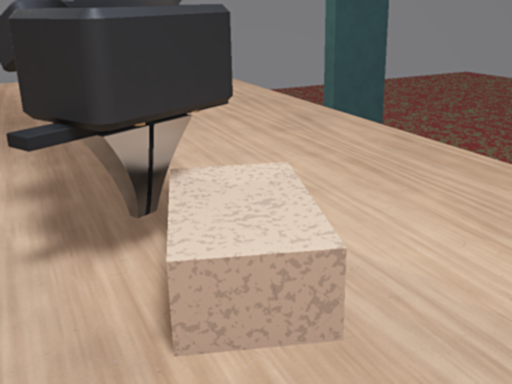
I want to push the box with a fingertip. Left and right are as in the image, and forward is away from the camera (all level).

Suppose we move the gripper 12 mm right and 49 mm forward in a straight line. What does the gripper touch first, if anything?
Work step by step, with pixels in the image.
Path of the gripper's tip: (143, 214) to (179, 183)
Height above the table: 16 mm to 16 mm
After 3 mm, a finger hits the box at (170, 170).
Answer: The box
